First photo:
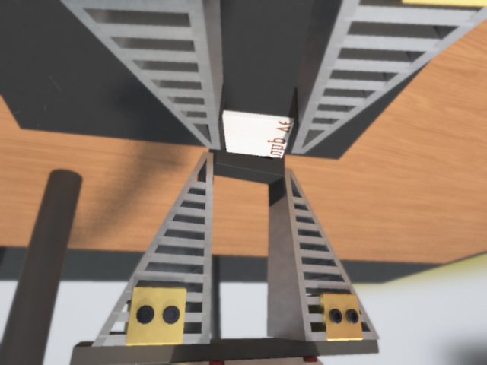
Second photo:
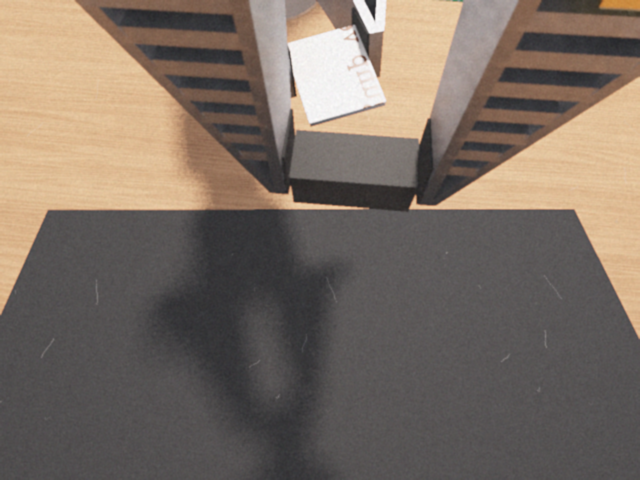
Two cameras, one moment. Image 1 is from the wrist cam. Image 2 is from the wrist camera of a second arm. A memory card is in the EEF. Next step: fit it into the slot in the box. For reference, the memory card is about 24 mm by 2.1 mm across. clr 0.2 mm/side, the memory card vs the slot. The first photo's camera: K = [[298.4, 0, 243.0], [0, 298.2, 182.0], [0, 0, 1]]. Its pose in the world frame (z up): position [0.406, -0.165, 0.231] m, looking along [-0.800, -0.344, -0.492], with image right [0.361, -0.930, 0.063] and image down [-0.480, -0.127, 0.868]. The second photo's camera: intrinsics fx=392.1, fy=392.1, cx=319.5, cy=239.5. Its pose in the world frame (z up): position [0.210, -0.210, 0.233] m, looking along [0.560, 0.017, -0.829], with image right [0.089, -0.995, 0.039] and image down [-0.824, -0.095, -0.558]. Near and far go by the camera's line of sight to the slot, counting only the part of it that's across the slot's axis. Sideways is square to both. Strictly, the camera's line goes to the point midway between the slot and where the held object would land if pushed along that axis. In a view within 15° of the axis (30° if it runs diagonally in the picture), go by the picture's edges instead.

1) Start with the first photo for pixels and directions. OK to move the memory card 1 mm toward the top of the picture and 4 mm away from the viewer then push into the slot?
No. Tilt the memory card's rear end 15 degrees toward the bottom of the picture and 15 degrees away from the viewer, pivoting on its leading end. Turn it 4 degrees anticlockwise, as seen from its rear end. Then make that move, and slide it straight in.
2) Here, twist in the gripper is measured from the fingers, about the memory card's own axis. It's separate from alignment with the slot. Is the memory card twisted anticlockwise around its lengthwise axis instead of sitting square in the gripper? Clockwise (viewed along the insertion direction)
No
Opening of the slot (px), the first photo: [249, 152]
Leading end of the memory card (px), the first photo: [254, 152]
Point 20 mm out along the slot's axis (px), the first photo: [268, 134]
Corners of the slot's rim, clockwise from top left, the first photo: [225, 144], [273, 154], [272, 159], [225, 150]
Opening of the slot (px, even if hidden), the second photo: [350, 150]
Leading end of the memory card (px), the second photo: [348, 114]
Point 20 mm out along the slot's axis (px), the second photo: [354, 98]
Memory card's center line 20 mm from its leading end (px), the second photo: [329, 64]
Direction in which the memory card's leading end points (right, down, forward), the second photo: [0.27, 0.91, -0.32]
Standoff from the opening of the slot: 10 mm
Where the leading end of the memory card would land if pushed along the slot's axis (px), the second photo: [345, 141]
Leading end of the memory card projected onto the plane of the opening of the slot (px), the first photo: [246, 160]
